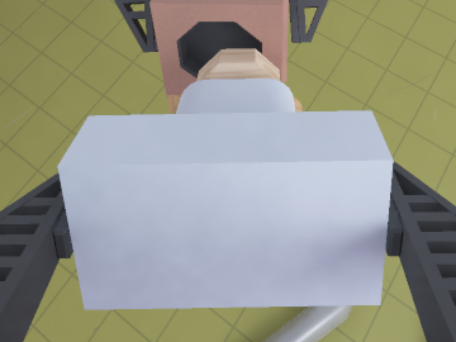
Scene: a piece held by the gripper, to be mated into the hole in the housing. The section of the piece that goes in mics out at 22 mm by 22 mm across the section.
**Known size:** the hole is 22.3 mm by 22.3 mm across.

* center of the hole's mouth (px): (220, 55)
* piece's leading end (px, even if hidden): (239, 83)
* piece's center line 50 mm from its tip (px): (231, 205)
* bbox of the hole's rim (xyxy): [179, 23, 259, 84]
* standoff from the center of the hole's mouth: 6.1 mm
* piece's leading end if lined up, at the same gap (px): (217, 69)
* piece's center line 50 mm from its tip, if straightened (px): (219, 258)
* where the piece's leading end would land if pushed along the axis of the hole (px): (241, 68)
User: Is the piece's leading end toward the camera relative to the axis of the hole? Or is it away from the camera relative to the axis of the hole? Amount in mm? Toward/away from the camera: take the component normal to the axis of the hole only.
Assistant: away, 4.1 mm
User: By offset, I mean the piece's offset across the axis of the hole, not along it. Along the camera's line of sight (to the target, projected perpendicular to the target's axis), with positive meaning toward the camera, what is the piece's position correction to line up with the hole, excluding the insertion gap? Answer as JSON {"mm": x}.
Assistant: {"mm": 4.1}
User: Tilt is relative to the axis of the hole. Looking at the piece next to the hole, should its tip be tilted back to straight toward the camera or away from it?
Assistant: Its tip should be tilted back toward the camera.
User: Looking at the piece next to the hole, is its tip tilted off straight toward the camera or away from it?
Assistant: Its tip is tilted off away from the camera.
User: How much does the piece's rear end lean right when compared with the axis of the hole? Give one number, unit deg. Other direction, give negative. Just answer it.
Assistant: 1
